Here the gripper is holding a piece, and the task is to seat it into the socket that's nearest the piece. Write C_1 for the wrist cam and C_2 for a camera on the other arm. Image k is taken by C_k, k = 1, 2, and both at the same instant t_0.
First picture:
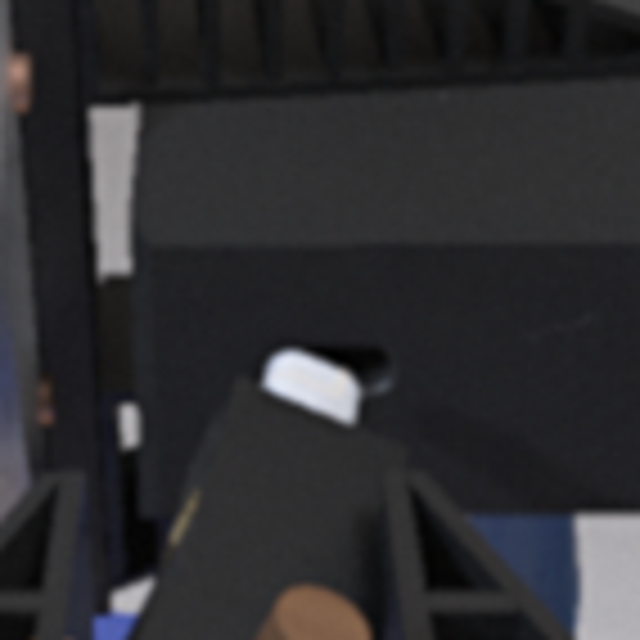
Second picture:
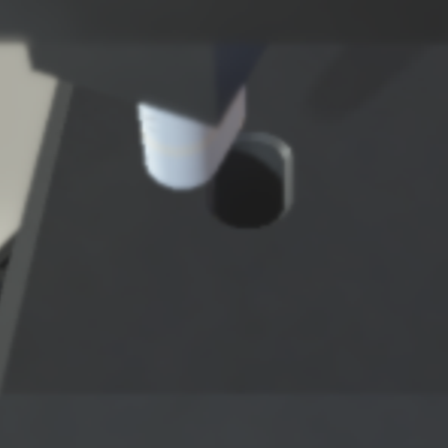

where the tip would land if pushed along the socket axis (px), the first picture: (310, 342)
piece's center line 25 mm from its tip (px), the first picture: (269, 591)
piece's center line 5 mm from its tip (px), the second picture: (192, 76)
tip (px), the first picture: (313, 380)
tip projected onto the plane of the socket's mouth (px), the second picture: (201, 211)
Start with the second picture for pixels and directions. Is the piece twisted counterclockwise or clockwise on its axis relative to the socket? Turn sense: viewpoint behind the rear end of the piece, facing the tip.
clockwise
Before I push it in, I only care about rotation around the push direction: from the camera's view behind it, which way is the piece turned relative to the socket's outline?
Clockwise
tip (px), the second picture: (197, 139)
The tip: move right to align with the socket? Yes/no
yes
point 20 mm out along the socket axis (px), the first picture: (361, 525)
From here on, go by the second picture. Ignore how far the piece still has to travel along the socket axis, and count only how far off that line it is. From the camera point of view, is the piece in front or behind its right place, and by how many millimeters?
In front, 3 mm
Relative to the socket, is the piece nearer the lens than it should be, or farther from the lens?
Nearer
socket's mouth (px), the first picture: (345, 369)
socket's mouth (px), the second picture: (249, 177)
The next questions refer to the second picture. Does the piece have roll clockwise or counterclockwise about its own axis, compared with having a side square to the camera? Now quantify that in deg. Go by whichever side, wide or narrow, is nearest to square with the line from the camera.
clockwise, 28°
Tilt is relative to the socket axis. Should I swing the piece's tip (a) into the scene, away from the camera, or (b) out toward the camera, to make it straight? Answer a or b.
b
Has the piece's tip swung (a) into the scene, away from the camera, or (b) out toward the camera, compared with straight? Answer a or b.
a
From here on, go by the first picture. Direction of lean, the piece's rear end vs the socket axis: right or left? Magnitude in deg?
left, 9°
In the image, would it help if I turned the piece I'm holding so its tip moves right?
No
